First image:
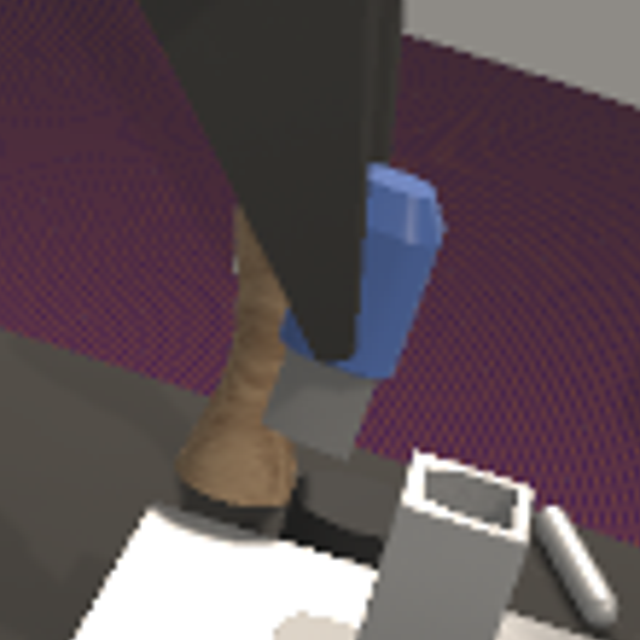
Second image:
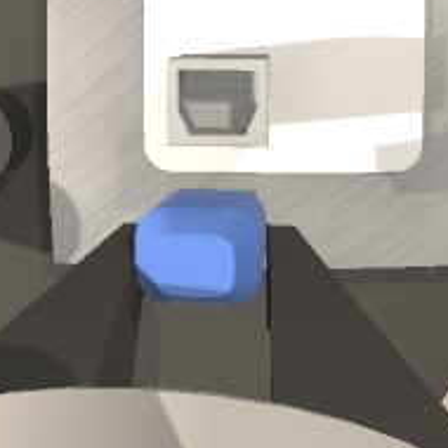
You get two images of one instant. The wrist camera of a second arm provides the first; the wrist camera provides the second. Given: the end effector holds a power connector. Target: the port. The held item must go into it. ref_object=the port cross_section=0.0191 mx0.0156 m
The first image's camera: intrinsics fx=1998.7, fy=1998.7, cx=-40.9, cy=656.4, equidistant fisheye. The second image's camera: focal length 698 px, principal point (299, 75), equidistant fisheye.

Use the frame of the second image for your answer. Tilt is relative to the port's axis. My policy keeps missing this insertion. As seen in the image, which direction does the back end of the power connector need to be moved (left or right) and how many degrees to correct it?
Right, 2 degrees
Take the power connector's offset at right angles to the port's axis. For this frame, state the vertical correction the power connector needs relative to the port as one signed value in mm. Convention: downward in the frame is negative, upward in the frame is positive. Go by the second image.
+27.7 mm
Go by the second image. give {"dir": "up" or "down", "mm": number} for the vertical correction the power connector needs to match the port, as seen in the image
{"dir": "up", "mm": 27.7}
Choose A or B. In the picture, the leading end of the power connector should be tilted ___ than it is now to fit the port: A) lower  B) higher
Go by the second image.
B
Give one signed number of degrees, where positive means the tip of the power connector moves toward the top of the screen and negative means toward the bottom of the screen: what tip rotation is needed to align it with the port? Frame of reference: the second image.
4
